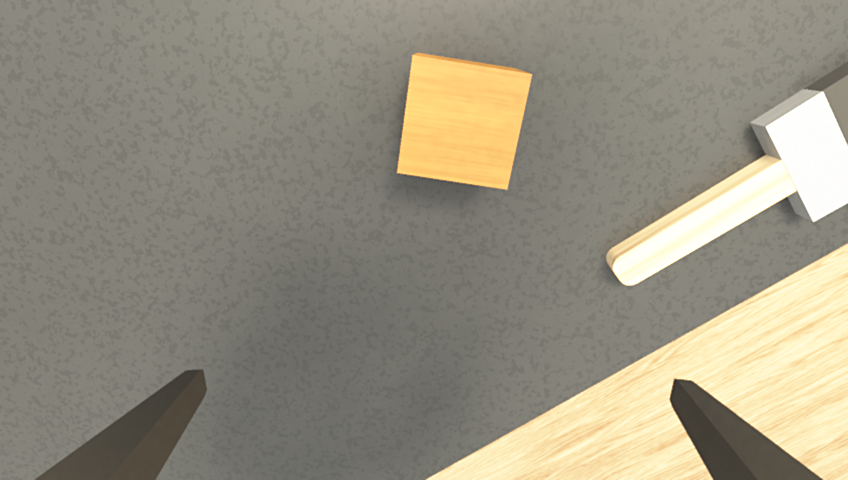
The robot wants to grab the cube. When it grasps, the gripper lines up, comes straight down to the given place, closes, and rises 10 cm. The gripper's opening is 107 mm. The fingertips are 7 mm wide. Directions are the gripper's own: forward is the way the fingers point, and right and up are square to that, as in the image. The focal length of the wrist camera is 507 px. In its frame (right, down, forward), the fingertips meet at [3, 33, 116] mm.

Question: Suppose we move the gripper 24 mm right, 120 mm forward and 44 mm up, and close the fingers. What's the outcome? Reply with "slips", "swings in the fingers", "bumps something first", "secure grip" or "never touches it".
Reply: secure grip

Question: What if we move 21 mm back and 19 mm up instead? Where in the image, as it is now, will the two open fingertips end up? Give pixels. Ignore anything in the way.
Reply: [141, 363] and [742, 375]

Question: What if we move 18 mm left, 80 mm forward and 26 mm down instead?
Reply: [257, 308] and [526, 312]

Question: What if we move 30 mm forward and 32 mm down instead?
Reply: [262, 405] and [610, 412]

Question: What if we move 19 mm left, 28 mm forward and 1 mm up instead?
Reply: [179, 315] and [559, 321]
